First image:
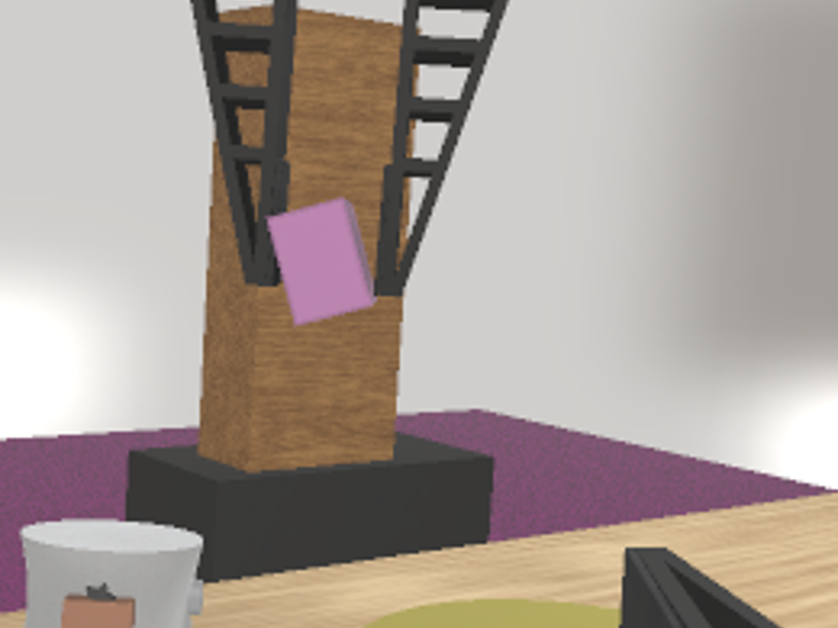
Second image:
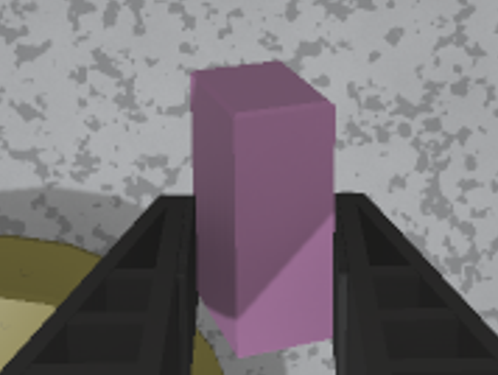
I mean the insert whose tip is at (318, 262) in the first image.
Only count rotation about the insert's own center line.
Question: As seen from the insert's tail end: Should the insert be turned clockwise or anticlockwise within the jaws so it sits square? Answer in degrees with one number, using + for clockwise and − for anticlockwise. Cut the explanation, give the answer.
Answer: -20
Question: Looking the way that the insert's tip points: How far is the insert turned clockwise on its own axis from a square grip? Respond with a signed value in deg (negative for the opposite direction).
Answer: 20
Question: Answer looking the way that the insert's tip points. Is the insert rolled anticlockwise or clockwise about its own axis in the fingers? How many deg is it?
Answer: 20° clockwise
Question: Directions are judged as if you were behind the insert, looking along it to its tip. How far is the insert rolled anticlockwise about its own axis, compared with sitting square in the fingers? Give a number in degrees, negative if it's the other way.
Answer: -20
